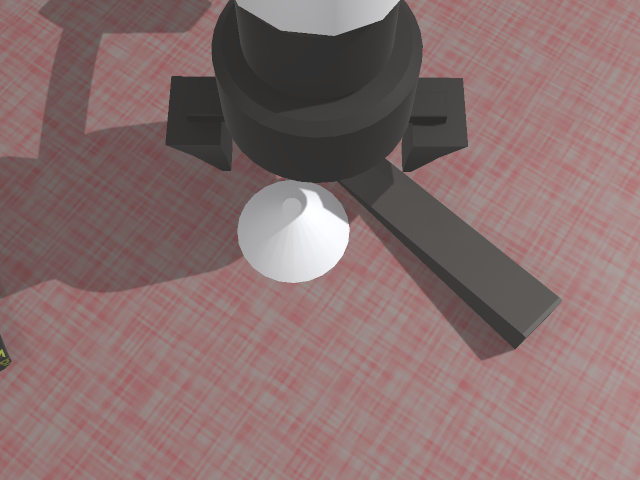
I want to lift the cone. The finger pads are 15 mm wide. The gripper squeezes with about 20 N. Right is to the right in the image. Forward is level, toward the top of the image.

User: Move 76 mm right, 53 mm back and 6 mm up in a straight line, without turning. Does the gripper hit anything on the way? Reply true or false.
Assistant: true
